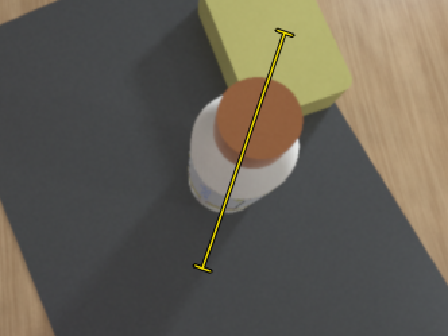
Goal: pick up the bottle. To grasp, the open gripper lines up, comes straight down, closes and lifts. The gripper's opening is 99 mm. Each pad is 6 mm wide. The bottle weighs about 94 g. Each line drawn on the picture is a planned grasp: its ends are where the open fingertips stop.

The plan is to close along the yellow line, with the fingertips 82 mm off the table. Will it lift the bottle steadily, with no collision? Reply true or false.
true
